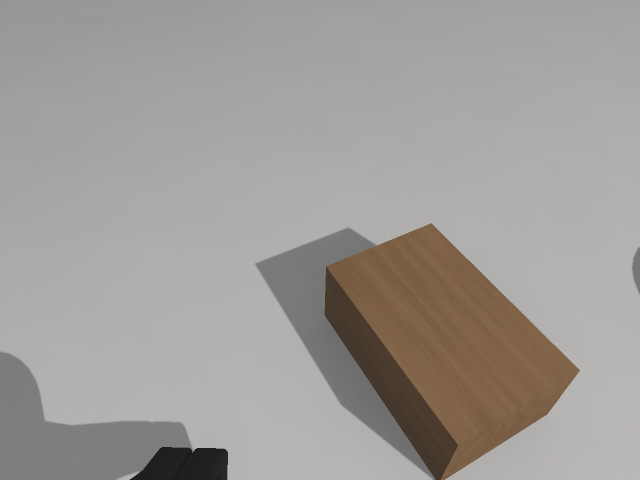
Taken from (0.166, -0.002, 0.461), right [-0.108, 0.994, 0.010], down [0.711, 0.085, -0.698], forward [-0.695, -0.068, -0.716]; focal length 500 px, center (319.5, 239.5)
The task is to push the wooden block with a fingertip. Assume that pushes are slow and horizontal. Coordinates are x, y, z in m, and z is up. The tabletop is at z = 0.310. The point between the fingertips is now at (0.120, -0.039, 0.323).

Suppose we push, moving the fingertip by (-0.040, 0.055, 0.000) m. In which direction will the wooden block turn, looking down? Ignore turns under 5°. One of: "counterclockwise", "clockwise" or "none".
none

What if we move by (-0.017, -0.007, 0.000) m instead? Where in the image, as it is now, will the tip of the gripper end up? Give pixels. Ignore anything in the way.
(186, 402)

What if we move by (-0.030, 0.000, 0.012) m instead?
(214, 344)

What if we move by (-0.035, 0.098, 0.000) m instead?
(543, 384)
